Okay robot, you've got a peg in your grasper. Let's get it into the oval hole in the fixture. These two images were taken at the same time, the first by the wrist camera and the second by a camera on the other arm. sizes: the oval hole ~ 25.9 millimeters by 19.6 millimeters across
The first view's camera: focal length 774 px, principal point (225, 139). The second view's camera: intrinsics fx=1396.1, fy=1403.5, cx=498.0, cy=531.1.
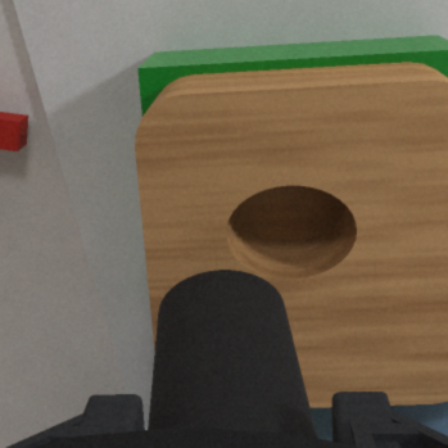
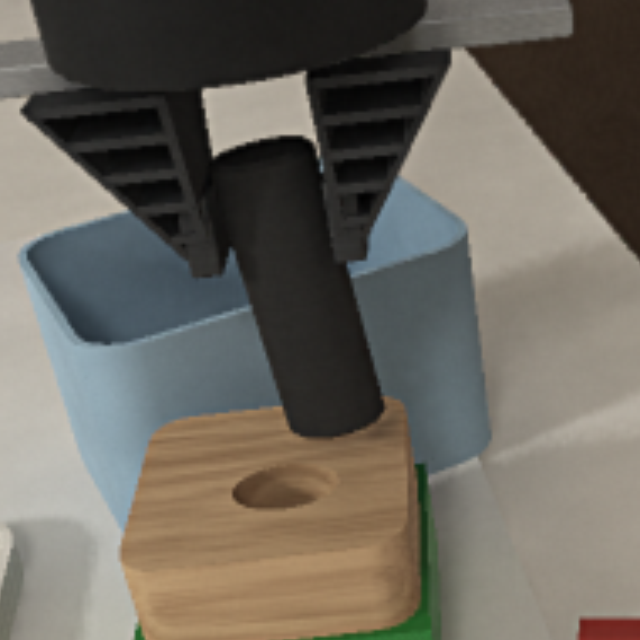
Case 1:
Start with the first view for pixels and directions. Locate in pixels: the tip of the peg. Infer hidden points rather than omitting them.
(221, 310)

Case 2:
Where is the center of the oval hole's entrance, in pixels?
(290, 232)

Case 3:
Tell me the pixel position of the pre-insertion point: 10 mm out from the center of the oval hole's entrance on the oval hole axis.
(292, 252)

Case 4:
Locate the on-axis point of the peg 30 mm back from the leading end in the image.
(228, 401)

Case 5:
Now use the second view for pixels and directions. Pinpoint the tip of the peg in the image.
(338, 421)

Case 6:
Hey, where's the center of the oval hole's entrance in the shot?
(285, 486)

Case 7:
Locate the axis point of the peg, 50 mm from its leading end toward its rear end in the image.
(282, 229)

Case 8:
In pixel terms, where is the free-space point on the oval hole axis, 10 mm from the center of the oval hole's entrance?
(277, 451)

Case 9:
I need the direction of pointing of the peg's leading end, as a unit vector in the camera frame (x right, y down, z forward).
[0.19, 0.81, 0.56]

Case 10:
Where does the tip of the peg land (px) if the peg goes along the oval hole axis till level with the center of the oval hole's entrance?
(344, 454)

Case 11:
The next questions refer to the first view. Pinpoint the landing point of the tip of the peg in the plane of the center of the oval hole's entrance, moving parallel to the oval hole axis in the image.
(224, 288)

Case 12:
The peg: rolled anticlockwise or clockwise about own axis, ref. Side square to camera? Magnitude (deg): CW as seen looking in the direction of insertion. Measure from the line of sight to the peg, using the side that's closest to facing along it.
clockwise, 1 deg

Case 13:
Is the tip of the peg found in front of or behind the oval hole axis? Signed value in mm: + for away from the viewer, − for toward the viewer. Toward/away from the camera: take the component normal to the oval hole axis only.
12.4

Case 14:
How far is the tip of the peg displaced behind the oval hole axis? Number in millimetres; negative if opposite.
12.4

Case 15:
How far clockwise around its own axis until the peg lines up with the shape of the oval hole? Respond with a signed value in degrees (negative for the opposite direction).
-1

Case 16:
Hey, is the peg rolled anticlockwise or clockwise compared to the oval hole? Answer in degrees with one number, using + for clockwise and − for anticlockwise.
1

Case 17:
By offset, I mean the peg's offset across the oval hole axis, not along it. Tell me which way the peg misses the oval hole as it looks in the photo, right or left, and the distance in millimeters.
Left, 13.1 millimeters

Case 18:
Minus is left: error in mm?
-13.1 mm

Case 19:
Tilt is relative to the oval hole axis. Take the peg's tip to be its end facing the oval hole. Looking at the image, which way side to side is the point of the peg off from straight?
Left

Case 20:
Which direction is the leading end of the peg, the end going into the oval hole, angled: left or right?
left
